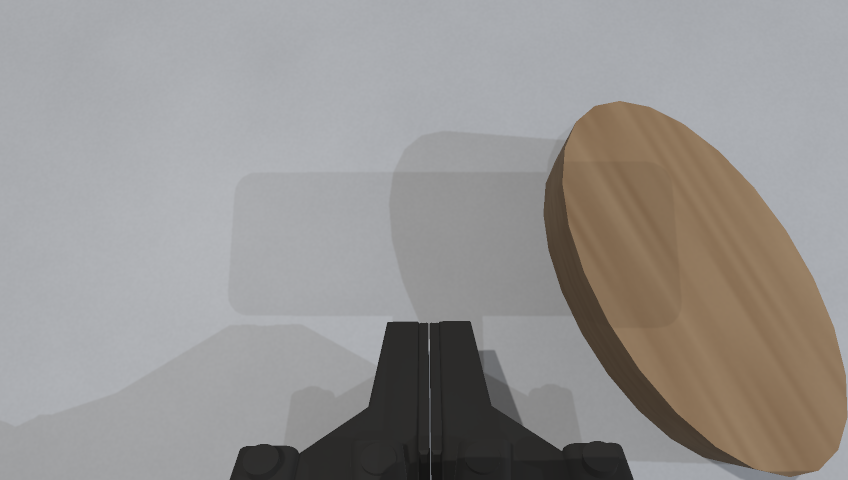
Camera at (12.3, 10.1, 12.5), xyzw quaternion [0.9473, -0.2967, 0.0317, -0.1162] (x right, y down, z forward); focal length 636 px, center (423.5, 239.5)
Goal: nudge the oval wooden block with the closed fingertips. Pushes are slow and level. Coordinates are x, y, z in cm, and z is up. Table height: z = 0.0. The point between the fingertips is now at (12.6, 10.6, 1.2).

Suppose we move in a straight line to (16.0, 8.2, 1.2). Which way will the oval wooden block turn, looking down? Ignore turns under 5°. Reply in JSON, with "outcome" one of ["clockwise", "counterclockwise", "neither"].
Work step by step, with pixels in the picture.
The push goes from (429, 360) to (667, 358).
In the picture, it goes mostly right.
The center of mass is at (677, 285). Projected to the push's height, it's at (682, 282).
The push's line passes below the center of mass.
Pushing right, below the center of mass, turns it counterclockwise.
Answer: {"outcome": "counterclockwise"}
